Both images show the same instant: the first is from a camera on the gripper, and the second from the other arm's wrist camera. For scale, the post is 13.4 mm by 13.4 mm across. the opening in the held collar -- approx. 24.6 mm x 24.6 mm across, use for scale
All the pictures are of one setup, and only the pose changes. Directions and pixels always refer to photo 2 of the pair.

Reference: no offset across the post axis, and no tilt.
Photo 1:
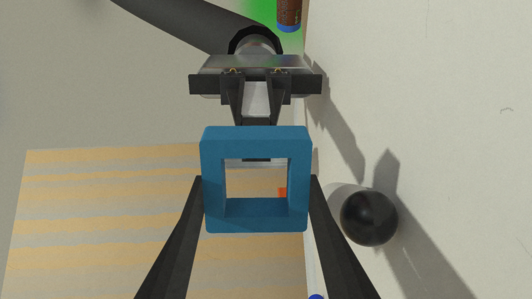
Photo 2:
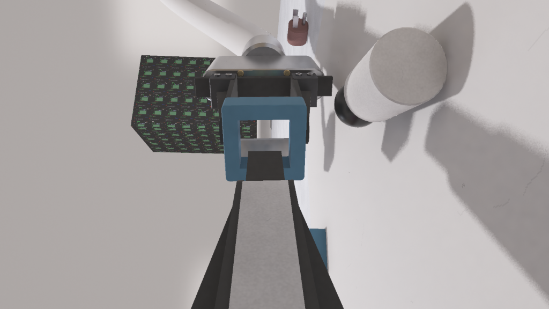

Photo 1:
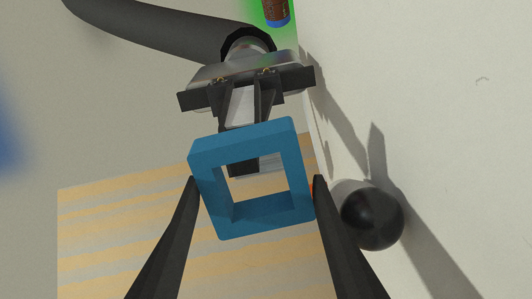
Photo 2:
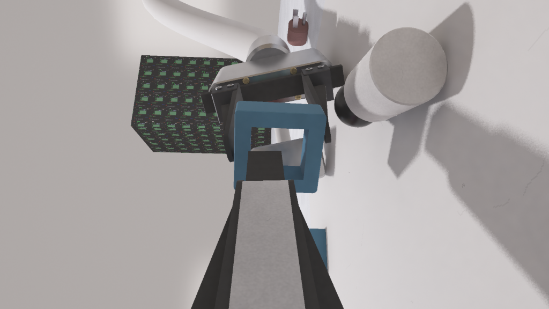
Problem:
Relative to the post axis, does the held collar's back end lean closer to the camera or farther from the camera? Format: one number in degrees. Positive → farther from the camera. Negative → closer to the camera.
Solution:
-1
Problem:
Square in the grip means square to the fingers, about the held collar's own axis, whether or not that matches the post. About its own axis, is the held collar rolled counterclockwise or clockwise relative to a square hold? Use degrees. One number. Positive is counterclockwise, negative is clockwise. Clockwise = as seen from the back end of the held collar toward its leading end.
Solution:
15
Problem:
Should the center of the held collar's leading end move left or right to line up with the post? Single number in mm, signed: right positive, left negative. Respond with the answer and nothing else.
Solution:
-5.9
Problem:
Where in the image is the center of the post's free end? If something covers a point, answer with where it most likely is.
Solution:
(265, 163)
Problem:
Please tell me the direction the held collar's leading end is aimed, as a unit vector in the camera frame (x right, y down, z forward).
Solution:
[0.04, 0.43, -0.90]

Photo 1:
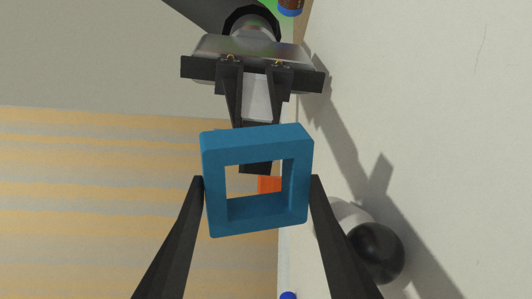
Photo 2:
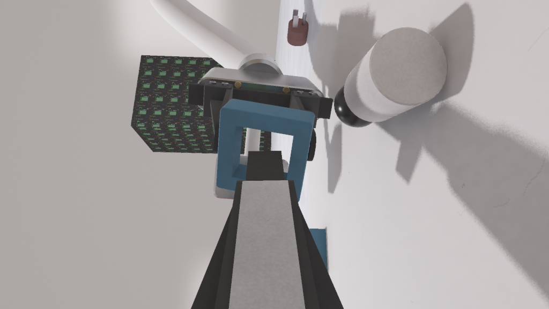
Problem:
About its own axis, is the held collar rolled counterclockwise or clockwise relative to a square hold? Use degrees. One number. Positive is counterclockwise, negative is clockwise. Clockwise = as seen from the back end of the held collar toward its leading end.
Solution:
0
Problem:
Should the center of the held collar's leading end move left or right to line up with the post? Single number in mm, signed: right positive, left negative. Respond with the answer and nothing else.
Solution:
1.6
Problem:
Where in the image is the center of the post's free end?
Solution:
(265, 163)
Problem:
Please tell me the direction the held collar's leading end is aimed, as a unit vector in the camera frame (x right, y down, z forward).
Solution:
[-0.17, 0.40, -0.90]
